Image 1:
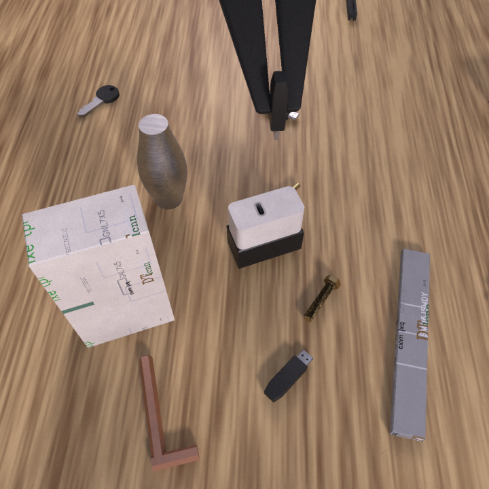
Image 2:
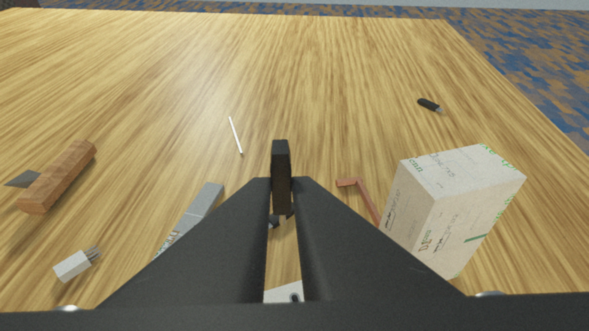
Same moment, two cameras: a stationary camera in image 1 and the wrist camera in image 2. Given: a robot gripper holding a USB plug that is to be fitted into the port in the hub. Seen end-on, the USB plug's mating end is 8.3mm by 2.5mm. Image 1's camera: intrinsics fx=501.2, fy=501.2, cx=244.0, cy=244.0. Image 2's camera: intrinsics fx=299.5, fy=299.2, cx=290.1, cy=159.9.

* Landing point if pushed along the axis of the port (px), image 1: [270, 213]
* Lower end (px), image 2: [282, 217]
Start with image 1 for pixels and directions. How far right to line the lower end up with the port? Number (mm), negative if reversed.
-6.6
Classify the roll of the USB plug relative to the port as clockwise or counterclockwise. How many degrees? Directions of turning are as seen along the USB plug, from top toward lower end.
Clockwise, 15 deg
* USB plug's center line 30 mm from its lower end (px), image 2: [280, 158]
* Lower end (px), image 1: [275, 134]
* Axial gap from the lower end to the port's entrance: 65.3 mm
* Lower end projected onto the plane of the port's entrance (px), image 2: [284, 296]
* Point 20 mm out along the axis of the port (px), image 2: [296, 283]
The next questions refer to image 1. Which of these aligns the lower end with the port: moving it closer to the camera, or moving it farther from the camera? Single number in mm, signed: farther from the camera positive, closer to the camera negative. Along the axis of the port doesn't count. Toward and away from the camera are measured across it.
2.8
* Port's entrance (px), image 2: [296, 302]
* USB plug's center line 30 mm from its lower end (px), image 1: [279, 85]
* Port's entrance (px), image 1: [259, 208]
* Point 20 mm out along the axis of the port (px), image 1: [260, 187]
